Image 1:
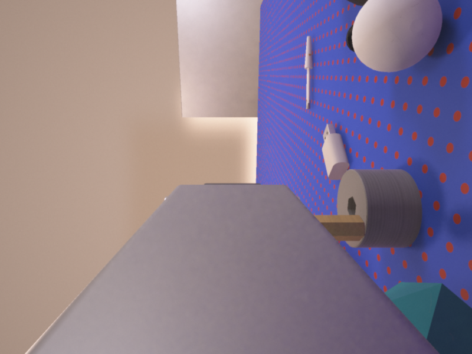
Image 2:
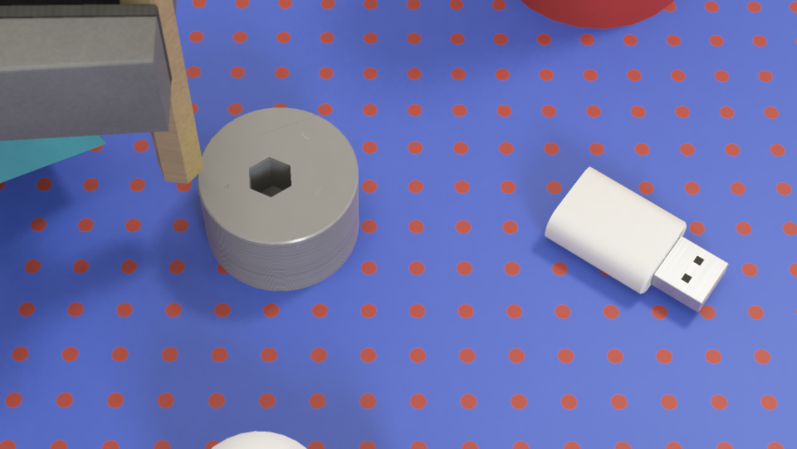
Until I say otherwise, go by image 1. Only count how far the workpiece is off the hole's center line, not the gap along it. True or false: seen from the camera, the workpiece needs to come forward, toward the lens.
False
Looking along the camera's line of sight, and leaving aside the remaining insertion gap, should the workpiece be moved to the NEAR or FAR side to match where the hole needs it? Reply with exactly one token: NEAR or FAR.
FAR
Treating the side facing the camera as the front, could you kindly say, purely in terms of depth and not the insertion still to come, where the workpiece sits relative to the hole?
In front of it
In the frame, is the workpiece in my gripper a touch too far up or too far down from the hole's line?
down
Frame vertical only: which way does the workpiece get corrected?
Toward the top
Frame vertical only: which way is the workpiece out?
Toward the bottom
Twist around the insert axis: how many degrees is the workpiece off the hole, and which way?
17°, counterclockwise
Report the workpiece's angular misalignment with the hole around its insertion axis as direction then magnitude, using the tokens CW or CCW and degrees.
CCW 17
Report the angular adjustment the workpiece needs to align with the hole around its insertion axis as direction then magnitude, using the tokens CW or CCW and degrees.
CW 17
